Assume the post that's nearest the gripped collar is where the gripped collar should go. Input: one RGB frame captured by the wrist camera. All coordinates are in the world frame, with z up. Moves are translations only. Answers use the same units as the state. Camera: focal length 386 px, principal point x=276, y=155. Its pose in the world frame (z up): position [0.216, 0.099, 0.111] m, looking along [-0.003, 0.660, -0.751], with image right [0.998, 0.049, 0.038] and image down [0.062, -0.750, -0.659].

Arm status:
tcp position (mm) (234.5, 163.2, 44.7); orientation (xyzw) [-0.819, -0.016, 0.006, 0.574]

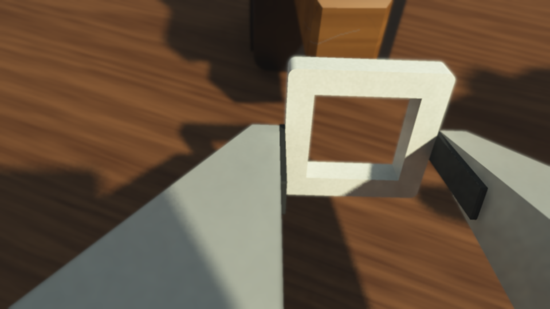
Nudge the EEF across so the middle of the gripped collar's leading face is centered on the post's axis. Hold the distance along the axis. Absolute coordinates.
(237.2, 163.5, 51.3)
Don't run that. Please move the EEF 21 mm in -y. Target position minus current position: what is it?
(0.0, -21.0, 0.0)
